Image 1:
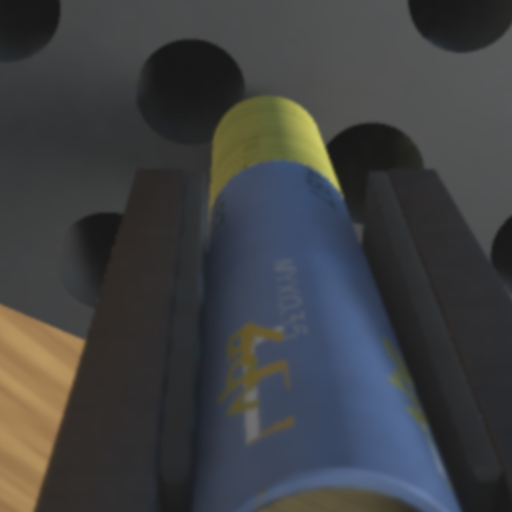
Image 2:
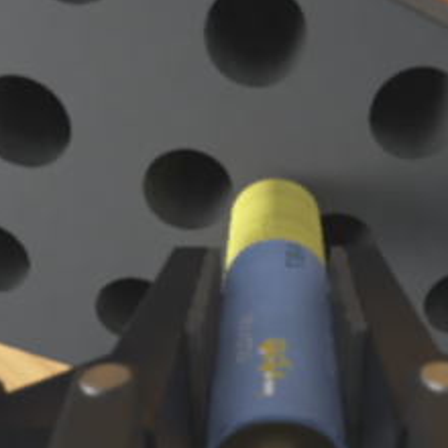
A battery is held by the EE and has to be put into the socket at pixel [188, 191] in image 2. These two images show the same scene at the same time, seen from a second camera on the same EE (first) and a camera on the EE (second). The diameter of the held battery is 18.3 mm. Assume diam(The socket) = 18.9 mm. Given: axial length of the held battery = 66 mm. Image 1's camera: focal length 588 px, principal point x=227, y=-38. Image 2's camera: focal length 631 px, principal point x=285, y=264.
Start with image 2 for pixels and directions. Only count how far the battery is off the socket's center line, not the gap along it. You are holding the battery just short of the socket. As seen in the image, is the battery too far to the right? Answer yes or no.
Yes
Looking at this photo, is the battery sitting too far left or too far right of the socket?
It's sitting too far right.
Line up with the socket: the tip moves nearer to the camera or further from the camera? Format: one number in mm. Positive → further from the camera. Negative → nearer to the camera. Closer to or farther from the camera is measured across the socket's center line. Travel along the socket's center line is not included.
-3.0
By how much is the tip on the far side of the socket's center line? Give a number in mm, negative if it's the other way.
3.0
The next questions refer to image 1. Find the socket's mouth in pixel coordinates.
x=370, y=174
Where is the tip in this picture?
x=266, y=146
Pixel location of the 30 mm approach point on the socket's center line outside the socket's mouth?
x=428, y=291
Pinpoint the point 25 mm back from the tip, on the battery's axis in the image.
x=279, y=230
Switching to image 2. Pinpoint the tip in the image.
x=275, y=217
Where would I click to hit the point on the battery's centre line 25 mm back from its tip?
x=275, y=285
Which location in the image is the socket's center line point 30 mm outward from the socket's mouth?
x=167, y=270
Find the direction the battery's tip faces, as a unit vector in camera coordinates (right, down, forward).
[-0.01, -0.55, 0.84]
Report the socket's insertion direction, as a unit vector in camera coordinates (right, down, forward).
[-0.01, -0.55, 0.84]
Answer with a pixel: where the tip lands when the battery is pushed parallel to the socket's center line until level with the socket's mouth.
x=275, y=214
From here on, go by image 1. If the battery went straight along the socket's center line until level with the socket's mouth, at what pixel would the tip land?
x=266, y=143
